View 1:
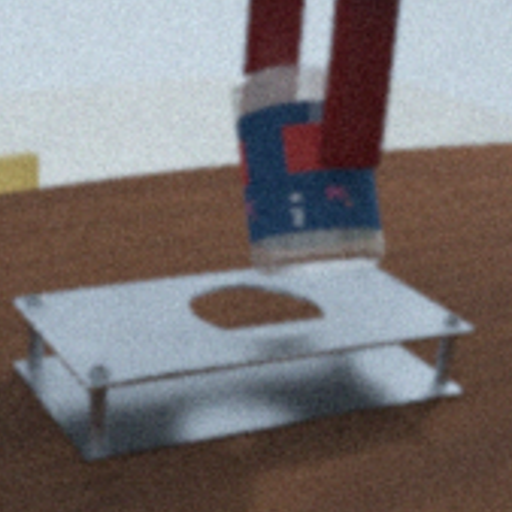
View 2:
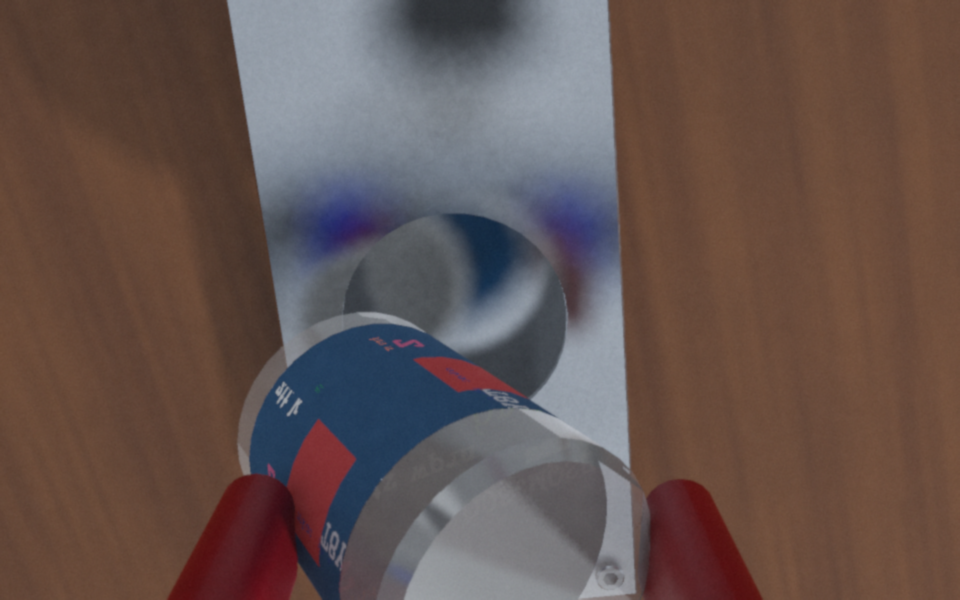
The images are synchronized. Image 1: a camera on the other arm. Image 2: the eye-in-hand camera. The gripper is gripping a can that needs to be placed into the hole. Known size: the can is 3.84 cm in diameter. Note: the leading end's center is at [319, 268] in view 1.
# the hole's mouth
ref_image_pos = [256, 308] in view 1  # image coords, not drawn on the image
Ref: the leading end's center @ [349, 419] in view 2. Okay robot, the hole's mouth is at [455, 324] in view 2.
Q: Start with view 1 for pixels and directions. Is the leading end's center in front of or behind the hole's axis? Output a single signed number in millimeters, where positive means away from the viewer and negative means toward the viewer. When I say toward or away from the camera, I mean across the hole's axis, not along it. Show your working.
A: View 1: leading end at [319, 268], hole at [256, 308]
View 2: leading end at [349, 419], hole at [455, 324]
Let g be the gap along the axis, d the offset away from view 1's camera, and s the offset to the right in view 1
s ≈ 17.3 mm
In view 1 it looks 13.8 mm out along the axis: 0.93 g + 0.38 d - 0.01 s = 13.8
In view 2 it looks -17.5 mm across the axis (right is positive): 0.89 d - 0.46 s = -17.5
Solving: g = 19.4 mm, d = -10.7 mm
Answer: -10.7
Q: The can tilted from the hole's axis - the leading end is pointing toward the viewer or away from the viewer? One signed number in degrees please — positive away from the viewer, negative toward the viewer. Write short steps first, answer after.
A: If it were straight, the can would be seen about 70° from end-on
It's seen about 95° from end-on
Its rear end leans 95 - 70 = 25° away from the viewer, so its leading end points toward the viewer
Answer: -25
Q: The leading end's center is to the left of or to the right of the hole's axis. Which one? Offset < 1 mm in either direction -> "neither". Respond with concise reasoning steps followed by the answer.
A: Leading end at [319, 268], hole at [256, 308]
Gap along the axis ≈ 19.5 mm
Pushed straight in, it lands at [312, 329]
Its miss has a component of 57.4 px to the right
Scale that way ≈ 3.31 px/mm
Offset = 57.4 / 3.31 = 17.3 mm
Answer: right
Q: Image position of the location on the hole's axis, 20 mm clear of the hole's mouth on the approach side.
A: [262, 247]
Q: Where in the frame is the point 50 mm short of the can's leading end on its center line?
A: [297, 101]
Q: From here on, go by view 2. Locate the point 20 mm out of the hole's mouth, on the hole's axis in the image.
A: [454, 362]
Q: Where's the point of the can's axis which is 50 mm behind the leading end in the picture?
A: [503, 571]
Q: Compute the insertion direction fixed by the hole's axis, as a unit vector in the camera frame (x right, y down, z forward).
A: [-0.02, -0.29, 0.96]
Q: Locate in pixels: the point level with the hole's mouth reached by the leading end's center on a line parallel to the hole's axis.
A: [360, 376]
